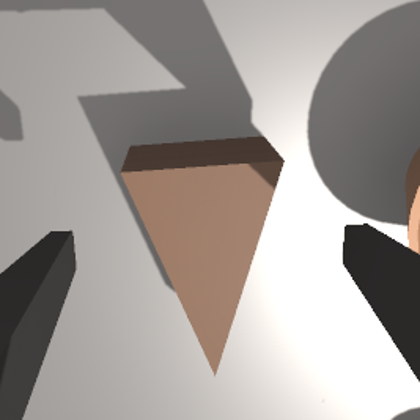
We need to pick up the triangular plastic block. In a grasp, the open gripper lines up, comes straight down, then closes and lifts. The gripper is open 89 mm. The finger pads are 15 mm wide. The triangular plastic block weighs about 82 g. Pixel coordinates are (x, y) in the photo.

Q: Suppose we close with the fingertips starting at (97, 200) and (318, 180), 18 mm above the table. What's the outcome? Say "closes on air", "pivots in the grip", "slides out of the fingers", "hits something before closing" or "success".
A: success
